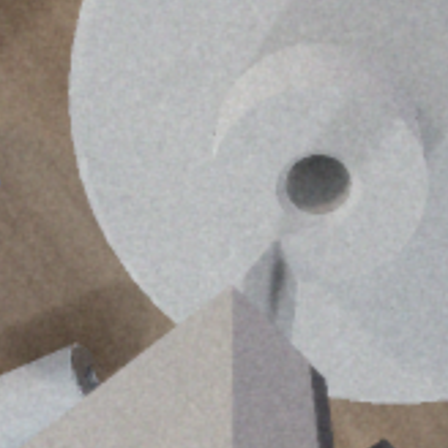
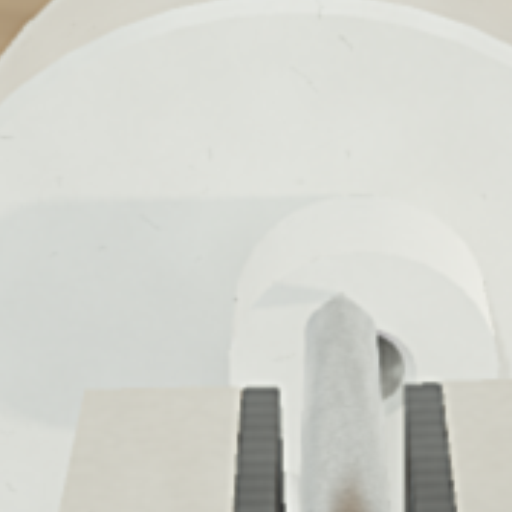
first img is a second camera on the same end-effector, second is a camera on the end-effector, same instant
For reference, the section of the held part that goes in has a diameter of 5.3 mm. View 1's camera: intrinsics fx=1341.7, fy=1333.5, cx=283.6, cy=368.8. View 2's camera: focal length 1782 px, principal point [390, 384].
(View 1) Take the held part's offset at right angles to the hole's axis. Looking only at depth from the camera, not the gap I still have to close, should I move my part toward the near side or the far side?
Toward the near side.
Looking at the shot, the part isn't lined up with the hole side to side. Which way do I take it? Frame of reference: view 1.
Right
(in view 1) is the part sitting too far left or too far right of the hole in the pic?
too far left
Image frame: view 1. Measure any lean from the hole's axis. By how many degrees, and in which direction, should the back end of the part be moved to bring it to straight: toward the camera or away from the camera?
3°, toward the camera
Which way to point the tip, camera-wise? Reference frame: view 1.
Away from the camera.
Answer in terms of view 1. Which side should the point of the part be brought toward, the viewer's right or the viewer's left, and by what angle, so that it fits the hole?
The viewer's left, 4°
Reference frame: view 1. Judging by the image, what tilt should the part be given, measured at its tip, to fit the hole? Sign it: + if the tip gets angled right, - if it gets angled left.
-4°
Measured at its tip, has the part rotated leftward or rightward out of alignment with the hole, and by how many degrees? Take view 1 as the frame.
Rightward, 4°
